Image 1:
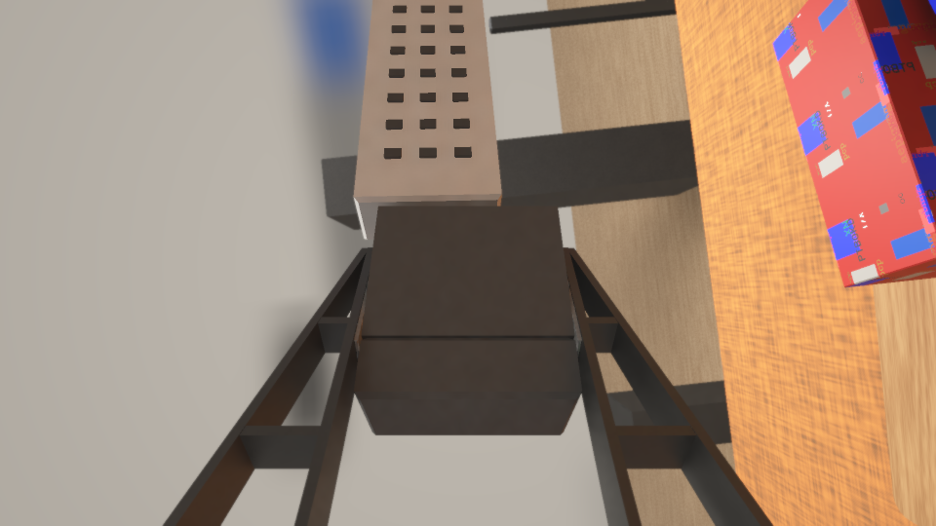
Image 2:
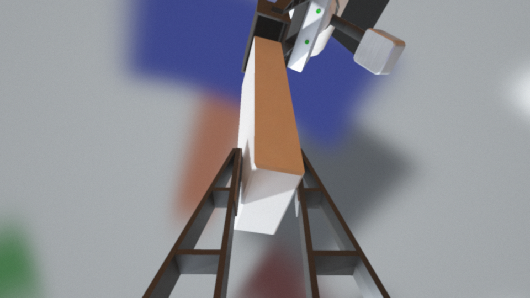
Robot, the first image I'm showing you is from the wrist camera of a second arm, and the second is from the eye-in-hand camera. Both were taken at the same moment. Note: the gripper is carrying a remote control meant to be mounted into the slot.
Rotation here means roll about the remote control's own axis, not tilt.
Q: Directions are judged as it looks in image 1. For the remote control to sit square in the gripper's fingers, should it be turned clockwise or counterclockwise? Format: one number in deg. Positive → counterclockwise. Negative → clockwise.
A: -15.2
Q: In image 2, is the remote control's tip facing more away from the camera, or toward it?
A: Away
